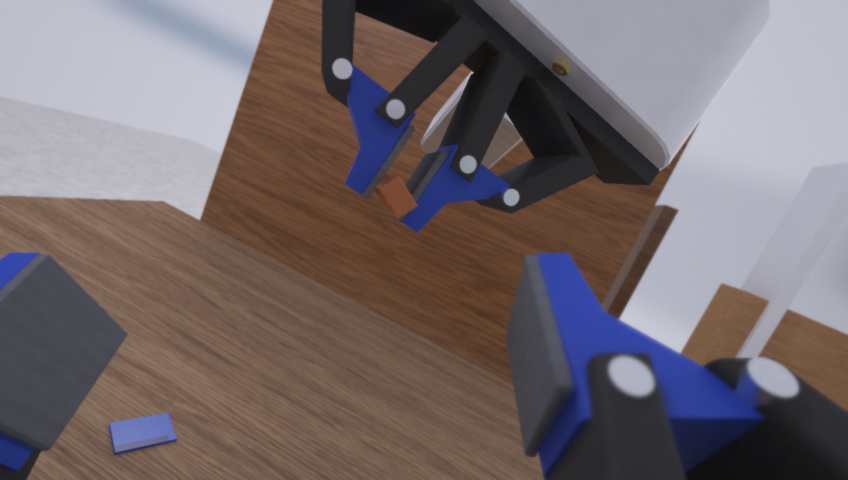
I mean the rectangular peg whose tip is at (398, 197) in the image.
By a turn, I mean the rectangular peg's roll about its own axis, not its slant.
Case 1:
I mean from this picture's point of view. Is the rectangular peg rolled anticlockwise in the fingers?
No
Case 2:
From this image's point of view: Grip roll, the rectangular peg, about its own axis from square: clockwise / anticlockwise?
Clockwise
